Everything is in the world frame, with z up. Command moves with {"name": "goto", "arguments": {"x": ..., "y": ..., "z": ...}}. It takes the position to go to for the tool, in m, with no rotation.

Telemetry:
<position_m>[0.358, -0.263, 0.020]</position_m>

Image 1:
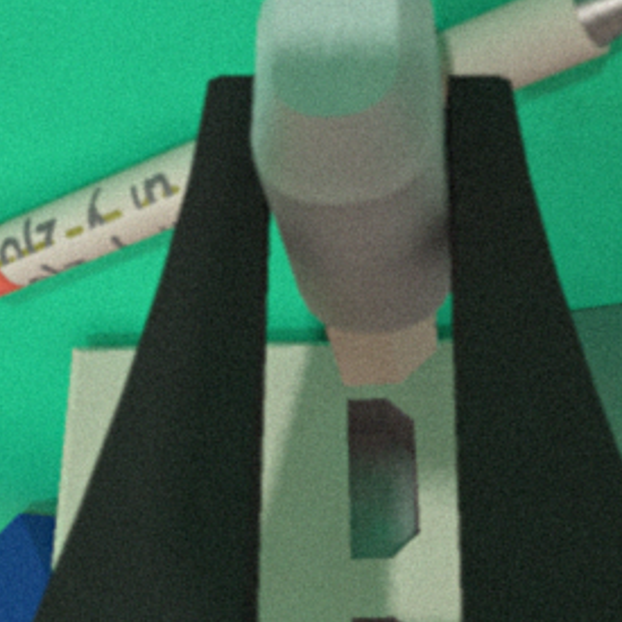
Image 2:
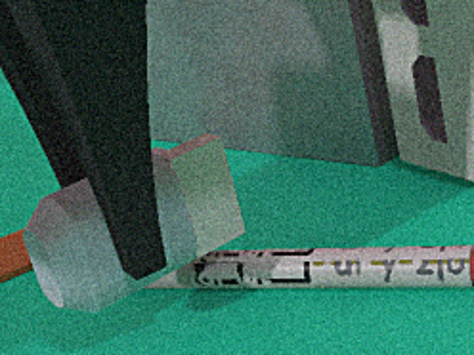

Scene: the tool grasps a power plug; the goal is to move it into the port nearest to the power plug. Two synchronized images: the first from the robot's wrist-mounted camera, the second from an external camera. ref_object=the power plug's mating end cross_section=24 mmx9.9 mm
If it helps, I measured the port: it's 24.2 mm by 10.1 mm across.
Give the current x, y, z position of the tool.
[0.358, -0.263, 0.020]
